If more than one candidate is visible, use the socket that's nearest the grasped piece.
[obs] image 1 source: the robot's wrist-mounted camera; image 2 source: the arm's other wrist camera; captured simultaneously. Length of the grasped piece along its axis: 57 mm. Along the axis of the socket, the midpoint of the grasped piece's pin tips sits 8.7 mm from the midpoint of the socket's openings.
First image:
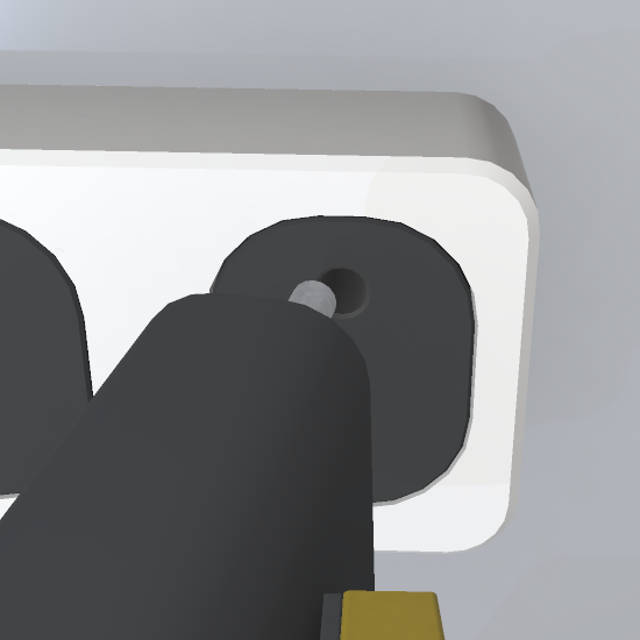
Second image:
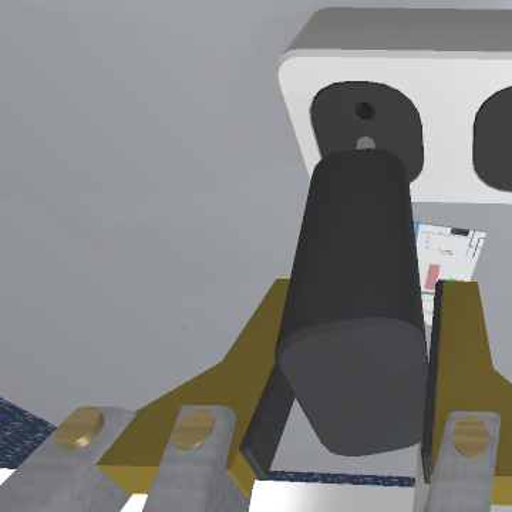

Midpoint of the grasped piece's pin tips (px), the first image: (319, 379)
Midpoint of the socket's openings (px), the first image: (341, 371)
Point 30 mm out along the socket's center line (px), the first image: (322, 543)
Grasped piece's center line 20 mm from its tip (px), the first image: (261, 508)
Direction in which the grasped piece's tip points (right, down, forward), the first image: [0.21, -0.49, 0.85]
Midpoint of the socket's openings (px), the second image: (369, 141)
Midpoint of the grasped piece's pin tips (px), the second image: (371, 173)
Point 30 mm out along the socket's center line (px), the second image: (342, 227)
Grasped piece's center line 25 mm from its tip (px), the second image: (370, 245)
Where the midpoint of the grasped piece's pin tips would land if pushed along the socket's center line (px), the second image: (377, 152)
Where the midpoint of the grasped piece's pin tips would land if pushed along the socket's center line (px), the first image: (325, 339)
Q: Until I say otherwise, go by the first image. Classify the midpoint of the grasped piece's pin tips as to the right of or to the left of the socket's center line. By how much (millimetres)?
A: 2 mm left
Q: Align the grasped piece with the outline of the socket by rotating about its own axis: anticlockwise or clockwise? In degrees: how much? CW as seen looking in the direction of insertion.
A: 1° clockwise
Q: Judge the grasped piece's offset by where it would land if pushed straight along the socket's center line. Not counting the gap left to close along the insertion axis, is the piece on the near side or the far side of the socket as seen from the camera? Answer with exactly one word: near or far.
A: near
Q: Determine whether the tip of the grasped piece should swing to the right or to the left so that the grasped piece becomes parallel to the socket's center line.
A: Left
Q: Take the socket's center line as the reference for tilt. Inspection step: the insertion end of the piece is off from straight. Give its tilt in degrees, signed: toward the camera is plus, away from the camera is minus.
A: 6°
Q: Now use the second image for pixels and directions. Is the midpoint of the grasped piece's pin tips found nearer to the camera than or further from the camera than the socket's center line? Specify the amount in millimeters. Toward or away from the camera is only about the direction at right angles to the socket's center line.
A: 3 mm further
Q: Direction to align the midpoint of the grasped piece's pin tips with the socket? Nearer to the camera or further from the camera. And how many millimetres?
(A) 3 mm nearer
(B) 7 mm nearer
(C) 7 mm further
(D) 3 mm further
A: A
